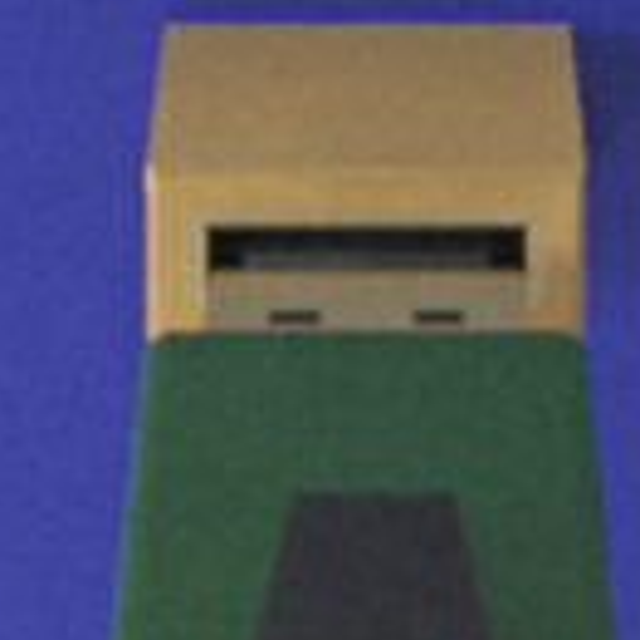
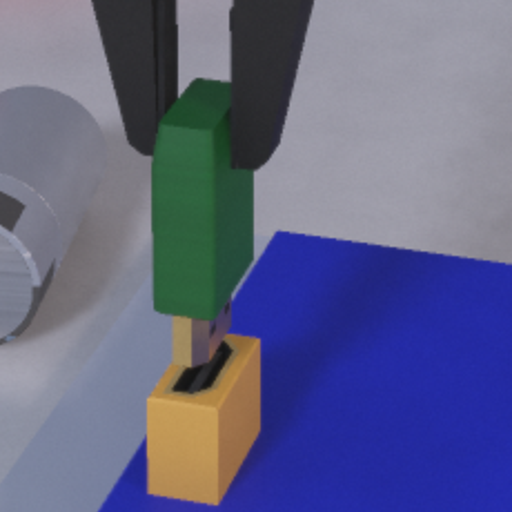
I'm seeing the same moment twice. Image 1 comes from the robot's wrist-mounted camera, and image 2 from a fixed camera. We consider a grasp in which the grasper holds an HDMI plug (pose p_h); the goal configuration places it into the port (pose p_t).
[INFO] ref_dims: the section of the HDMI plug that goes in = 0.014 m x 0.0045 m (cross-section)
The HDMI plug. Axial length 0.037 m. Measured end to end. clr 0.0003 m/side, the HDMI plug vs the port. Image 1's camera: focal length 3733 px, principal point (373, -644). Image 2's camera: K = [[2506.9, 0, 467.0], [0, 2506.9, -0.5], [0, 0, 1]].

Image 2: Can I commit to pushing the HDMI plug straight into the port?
Yes. It's lined up and straight, so push it straight in.
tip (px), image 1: (366, 316)
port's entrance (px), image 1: (366, 274)
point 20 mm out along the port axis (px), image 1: (364, 514)
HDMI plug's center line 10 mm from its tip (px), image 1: (366, 434)
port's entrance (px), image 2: (204, 366)
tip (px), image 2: (204, 343)
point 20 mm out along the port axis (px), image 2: (203, 241)
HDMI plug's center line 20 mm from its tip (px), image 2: (203, 216)
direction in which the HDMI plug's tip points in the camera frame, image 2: [-0.04, 0.92, 0.39]
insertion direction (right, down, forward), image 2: [-0.03, 0.92, 0.40]
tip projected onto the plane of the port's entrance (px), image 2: (205, 366)
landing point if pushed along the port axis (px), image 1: (367, 274)
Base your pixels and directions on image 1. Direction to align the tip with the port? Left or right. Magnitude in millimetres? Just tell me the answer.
0.0 mm
